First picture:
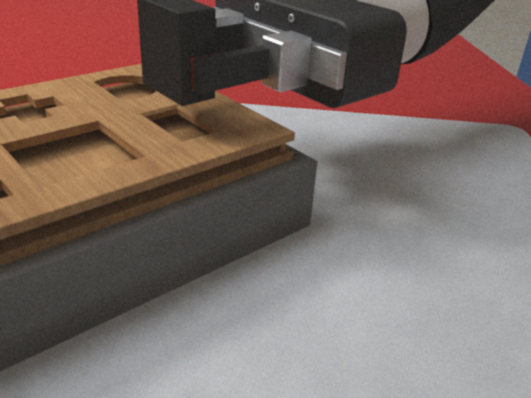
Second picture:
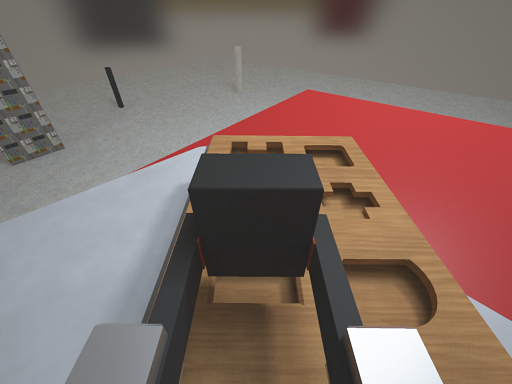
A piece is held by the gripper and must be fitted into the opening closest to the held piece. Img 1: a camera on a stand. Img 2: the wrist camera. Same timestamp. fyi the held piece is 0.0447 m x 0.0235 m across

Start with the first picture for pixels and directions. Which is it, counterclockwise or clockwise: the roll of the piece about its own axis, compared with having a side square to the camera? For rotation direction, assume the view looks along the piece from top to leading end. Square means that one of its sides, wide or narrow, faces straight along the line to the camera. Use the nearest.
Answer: counterclockwise

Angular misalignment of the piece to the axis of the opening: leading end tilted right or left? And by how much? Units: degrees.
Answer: 0°

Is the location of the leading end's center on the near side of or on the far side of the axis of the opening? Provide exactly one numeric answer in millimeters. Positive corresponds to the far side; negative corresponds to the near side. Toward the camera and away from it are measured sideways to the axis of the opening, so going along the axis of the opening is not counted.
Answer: -0.2
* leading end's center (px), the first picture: (178, 90)
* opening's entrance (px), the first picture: (180, 121)
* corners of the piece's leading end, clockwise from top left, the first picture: (143, 83), (174, 77), (214, 98), (182, 106)
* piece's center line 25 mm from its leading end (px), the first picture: (176, 50)
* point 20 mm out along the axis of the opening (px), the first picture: (178, 91)
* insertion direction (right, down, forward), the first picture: [-0.05, 0.85, 0.53]
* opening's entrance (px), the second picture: (255, 278)
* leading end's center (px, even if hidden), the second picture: (256, 256)
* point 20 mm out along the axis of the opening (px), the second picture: (255, 257)
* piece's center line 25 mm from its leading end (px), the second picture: (256, 221)
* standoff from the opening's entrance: 20.4 mm
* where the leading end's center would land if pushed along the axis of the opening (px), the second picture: (255, 278)
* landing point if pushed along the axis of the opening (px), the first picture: (179, 121)

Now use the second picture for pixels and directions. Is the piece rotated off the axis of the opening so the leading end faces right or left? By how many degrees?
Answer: 0°
